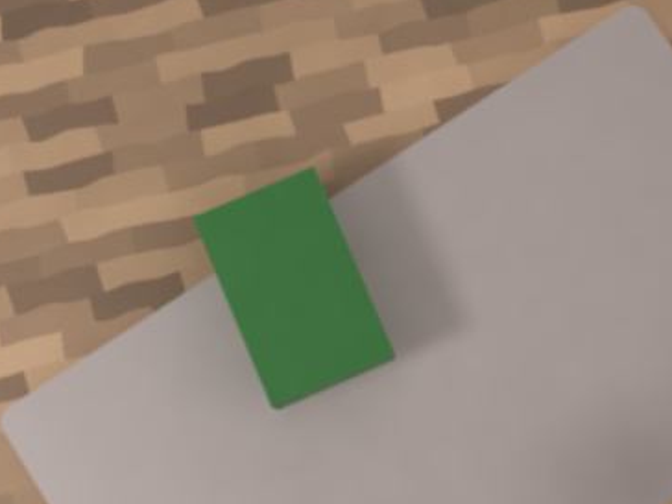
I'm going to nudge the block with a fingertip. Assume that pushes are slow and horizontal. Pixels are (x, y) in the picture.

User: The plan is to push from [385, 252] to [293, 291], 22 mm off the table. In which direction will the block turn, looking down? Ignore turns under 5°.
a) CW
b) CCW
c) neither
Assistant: c

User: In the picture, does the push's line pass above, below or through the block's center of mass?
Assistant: Through it

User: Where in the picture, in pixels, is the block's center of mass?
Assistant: [295, 290]
